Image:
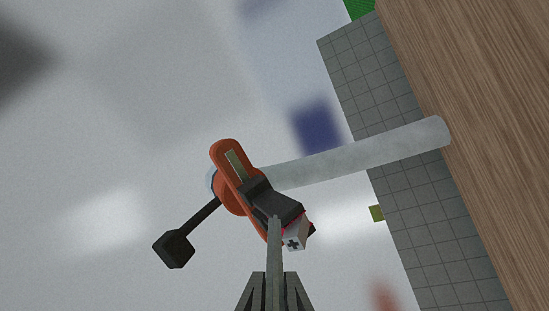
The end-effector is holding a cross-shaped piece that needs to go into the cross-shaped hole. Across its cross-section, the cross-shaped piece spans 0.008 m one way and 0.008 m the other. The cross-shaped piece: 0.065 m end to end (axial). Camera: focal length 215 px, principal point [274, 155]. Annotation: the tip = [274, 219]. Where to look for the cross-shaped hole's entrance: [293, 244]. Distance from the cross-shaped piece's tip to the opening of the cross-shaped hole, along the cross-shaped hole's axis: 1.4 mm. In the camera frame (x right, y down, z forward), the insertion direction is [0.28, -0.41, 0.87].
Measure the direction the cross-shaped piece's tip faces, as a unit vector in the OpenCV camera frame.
[0.00, -0.29, 0.96]
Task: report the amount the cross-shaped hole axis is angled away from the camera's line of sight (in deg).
49°
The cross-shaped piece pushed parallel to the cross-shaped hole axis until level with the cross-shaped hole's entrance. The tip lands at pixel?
[275, 218]
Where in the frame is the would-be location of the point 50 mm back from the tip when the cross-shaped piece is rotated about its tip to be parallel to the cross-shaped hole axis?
[243, 292]
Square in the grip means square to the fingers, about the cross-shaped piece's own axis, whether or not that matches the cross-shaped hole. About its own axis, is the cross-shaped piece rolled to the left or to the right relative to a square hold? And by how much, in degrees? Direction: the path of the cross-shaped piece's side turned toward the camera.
Unclear from this view: probably between 12° left and 18° right. I'd look again from closer, or from another side.
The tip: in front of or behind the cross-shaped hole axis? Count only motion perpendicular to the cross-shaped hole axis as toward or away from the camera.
in front
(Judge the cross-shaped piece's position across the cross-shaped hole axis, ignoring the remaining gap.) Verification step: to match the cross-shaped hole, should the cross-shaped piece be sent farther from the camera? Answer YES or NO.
YES
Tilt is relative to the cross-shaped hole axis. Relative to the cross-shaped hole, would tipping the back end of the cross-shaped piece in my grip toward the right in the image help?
No
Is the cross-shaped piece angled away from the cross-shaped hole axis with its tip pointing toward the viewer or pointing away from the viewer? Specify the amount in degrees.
away, 12°
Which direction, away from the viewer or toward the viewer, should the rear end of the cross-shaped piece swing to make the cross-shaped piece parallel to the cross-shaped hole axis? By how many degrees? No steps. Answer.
away, 12°
